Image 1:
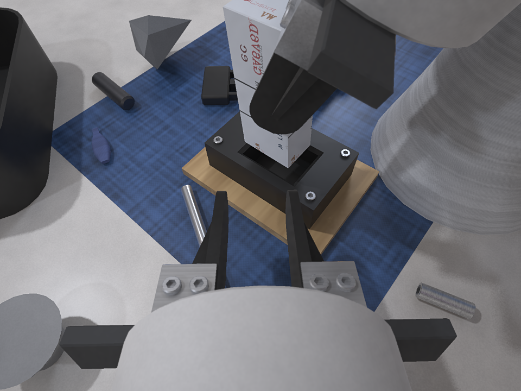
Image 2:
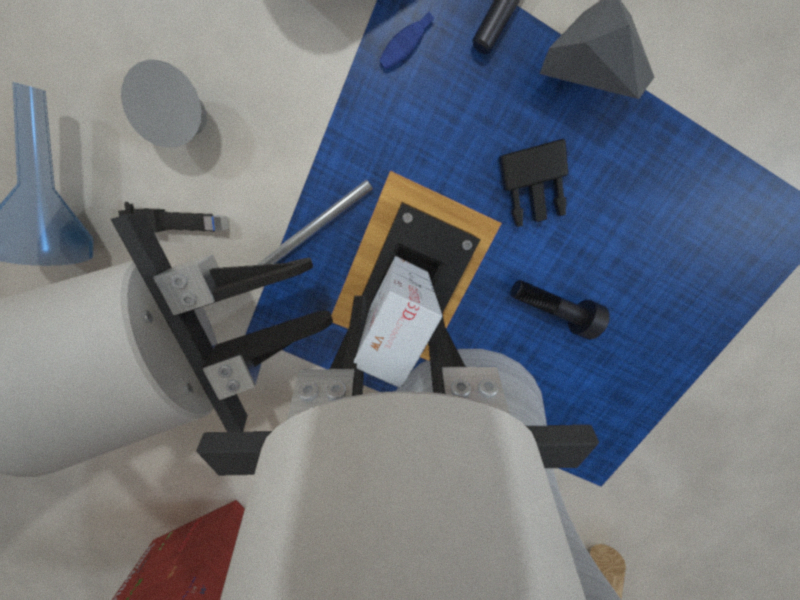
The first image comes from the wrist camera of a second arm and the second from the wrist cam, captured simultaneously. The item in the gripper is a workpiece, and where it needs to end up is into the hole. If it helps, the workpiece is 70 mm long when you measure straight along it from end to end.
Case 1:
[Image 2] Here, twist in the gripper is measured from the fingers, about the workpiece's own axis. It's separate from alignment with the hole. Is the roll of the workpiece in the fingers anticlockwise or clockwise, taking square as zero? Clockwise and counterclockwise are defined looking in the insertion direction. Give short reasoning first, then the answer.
Across its tip, its midline runs from [383, 280] to [414, 296]
Square in the fingers, that would run from [381, 288] to [416, 288]
So it's rolled about 27° clockwise
=> Clockwise
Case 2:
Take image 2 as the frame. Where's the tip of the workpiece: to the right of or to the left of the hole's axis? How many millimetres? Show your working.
Tip at [399, 288], hole at [406, 284]
Gap along the axis ≈ 11.2 mm
Pushed straight in, it lands at [399, 282]
Its miss has a component of 7.5 px to the left
Scale that way ≈ 1.85 px/mm
Offset = 7.5 / 1.85 = 4.1 mm
=> 4.1 mm left
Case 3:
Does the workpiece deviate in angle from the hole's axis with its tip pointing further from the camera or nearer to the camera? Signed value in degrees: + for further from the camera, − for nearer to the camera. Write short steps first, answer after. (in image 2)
Tip at [399, 288]
50 mm back along its center line: [397, 321]
If it were straight, that would be at [399, 327]
The difference has a component of 6.1 px nearer to the camera
At about 2.51 px/mm, that's 6.1 / 2.51 = 2.4 mm
Its back end leans asin(2.4 / 50) = 3° that way, so its tip points further from the camera
=> 3
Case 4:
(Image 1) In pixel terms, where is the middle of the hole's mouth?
[280, 152]
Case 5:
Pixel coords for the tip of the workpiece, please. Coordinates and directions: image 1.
[277, 143]
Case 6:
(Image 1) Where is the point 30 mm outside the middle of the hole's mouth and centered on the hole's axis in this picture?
[282, 110]
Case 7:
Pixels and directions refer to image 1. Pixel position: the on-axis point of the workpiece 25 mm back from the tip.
[275, 106]
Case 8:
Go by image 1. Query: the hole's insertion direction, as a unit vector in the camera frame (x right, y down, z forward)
[0.02, 0.54, 0.84]
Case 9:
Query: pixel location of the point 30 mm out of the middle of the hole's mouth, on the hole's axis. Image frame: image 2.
[408, 302]
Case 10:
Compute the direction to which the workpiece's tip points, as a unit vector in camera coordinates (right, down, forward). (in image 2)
[0.01, -0.27, 0.96]
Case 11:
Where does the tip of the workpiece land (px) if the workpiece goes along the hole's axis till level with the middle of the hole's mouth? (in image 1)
[276, 157]
